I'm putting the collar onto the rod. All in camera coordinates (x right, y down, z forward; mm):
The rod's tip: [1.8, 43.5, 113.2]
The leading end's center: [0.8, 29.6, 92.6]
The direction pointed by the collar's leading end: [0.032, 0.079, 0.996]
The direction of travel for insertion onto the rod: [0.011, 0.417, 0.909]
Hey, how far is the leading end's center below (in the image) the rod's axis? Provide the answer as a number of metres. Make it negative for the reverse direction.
-0.0041
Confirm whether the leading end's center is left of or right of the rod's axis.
left
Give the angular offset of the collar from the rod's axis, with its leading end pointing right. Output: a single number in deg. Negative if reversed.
1
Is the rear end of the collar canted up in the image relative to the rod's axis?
no
